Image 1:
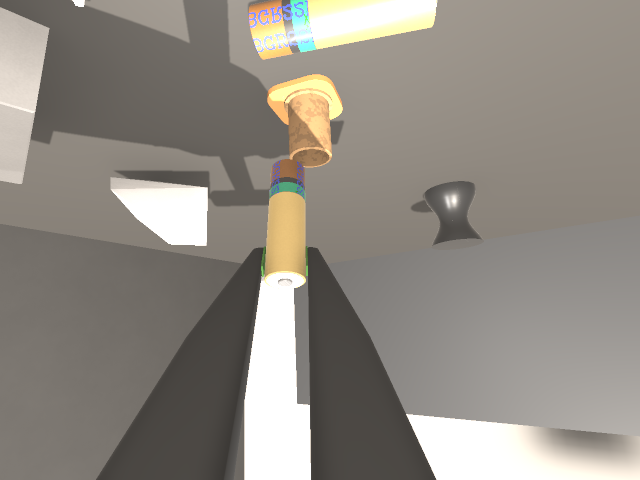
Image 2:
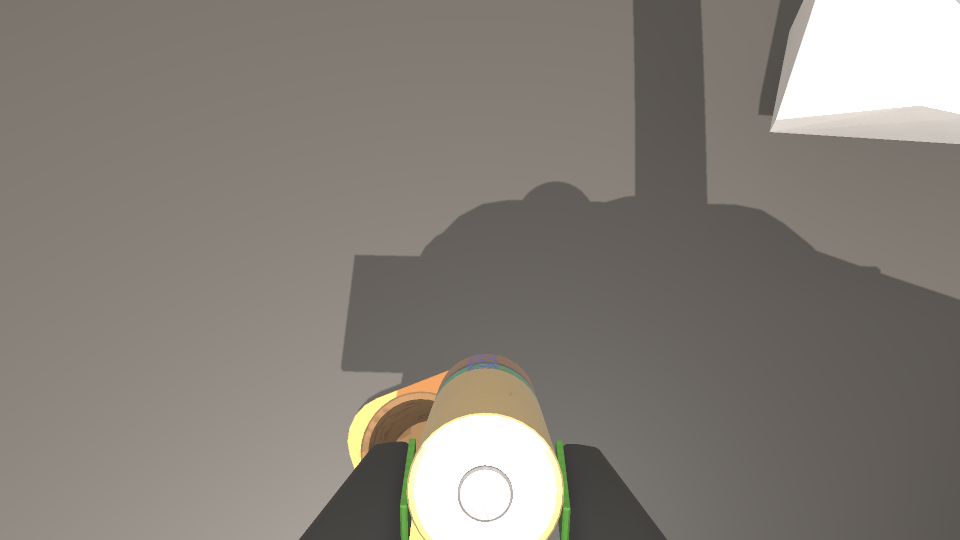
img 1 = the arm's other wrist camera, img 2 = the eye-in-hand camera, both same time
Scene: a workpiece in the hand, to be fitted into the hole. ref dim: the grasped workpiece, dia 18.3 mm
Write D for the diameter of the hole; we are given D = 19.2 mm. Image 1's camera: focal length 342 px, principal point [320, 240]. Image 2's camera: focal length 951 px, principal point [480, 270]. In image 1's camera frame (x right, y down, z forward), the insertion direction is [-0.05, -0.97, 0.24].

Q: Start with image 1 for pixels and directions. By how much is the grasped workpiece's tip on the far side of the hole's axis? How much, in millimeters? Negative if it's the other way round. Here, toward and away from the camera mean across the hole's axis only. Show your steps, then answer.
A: Tip at [288, 170], hole at [310, 158]
Gap along the axis ≈ 2.7 mm
Pushed straight in, it lands at [288, 166]
Its miss has a component of 7.4 px away from the camera
Scale that way ≈ 0.87 px/mm
Offset = 7.4 / 0.87 = 8.5 mm
Answer: 8.5
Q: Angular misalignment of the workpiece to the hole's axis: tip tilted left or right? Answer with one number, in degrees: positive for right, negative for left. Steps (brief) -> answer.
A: Tip at [288, 170]
50 mm back along its center line: [285, 251]
If it were straight, that would be at [290, 262]
The difference has a component of 3.2 px left
At about 2.08 px/mm, that's 3.2 / 2.08 = 1.5 mm
Its tail end leans asin(1.5 / 50) = 2° that way, so its tip points right
Answer: 2
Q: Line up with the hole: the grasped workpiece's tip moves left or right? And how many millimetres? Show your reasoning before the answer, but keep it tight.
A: Tip at [288, 170], hole at [310, 158]
Gap along the axis ≈ 2.7 mm
Pushed straight in, it lands at [288, 166]
Its miss has a component of 23.1 px left
Scale that way ≈ 1.89 px/mm
Offset = 23.1 / 1.89 = 12.2 mm
Answer: 12.2 mm right
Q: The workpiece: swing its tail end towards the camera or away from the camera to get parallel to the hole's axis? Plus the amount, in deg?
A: 18° away
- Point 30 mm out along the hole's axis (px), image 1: [313, 213]
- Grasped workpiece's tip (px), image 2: [486, 403]
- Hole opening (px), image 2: [419, 450]
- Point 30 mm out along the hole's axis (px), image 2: [401, 430]
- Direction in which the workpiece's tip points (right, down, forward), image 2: [0.01, -0.02, 1.00]
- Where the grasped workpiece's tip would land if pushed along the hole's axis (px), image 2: [486, 405]
